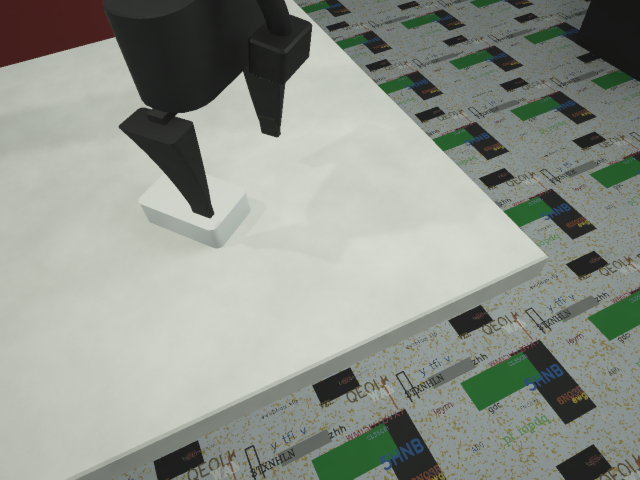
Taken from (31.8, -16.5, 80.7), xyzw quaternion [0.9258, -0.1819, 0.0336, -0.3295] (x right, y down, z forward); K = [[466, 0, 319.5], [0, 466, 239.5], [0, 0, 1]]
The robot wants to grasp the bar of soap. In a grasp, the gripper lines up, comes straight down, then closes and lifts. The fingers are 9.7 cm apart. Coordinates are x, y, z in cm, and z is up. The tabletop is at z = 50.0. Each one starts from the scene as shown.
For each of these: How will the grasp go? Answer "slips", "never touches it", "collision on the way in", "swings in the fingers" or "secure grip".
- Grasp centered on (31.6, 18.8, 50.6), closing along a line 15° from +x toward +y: collision on the way in
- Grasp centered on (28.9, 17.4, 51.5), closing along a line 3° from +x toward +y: slips
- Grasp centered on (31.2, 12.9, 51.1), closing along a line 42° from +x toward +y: secure grip
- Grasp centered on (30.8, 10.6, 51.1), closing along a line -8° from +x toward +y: slips
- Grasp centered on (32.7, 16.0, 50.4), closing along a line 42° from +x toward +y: collision on the way in
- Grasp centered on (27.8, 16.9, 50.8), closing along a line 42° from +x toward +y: secure grip
